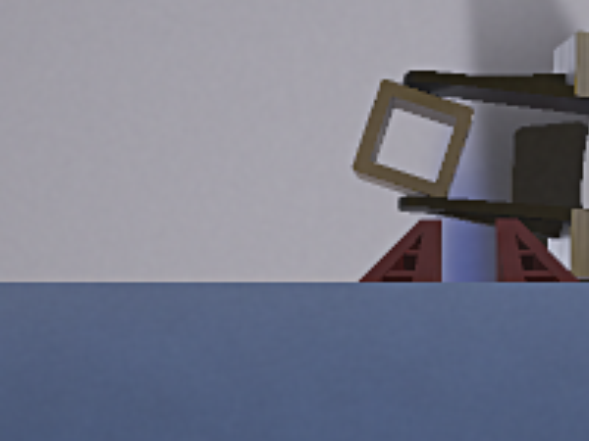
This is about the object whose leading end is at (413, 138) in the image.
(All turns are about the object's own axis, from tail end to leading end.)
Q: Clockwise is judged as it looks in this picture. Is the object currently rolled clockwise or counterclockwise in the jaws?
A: Clockwise

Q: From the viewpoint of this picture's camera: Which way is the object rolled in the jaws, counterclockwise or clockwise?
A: Clockwise

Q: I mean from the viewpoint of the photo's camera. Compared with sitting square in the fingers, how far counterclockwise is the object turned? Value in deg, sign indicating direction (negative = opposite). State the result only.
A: -16

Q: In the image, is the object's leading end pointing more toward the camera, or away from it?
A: Toward
